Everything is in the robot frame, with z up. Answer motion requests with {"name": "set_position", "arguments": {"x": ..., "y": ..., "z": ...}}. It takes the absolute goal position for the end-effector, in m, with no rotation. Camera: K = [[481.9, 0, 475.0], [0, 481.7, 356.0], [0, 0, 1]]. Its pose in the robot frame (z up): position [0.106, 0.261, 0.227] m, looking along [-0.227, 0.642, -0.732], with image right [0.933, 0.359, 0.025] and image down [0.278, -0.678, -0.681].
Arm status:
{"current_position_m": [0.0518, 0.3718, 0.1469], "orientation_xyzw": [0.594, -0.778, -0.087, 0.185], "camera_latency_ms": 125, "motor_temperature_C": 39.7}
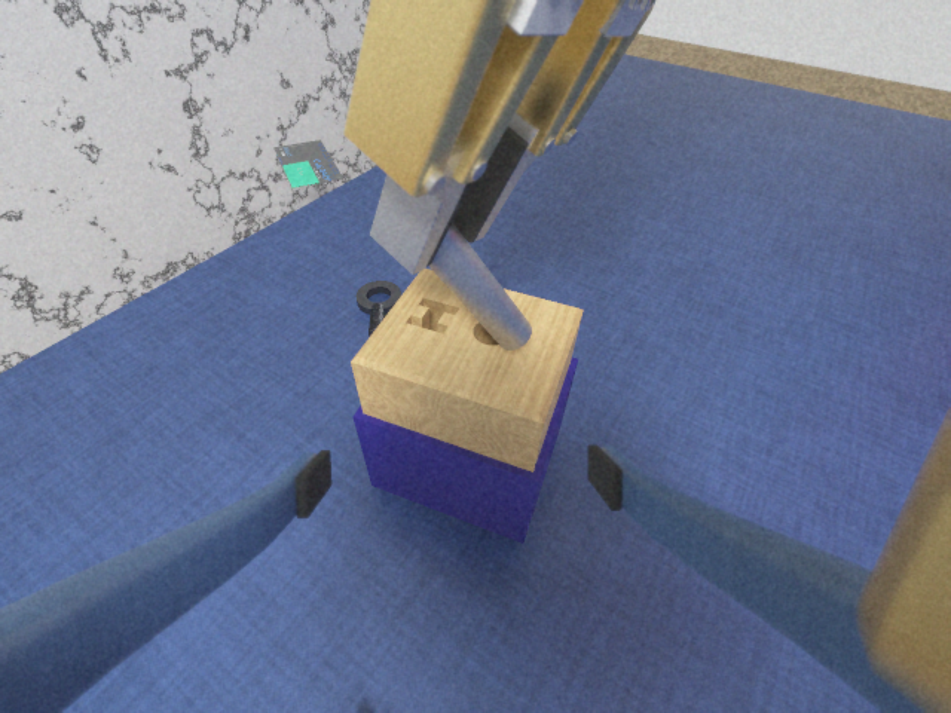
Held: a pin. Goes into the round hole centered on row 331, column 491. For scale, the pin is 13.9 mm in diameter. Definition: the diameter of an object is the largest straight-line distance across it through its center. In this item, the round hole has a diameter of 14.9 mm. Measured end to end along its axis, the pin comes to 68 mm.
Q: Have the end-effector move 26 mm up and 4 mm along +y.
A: {"name": "set_position", "arguments": {"x": 0.0518, "y": 0.3758, "z": 0.1729}}
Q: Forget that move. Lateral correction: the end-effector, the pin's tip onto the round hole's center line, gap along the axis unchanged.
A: {"name": "set_position", "arguments": {"x": 0.0406, "y": 0.3753, "z": 0.1469}}
